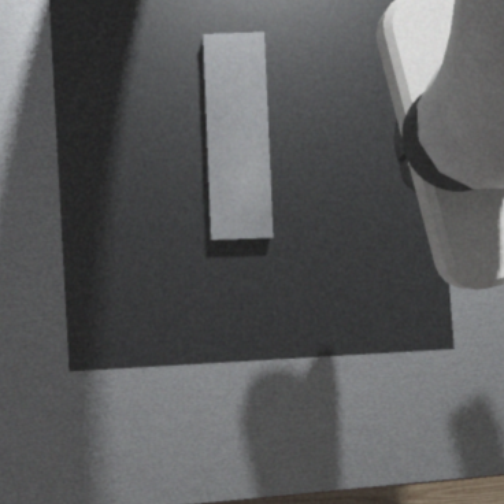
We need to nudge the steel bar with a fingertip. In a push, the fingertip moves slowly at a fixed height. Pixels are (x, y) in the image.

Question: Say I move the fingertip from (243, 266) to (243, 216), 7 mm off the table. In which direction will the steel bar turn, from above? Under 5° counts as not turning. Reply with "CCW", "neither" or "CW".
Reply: neither
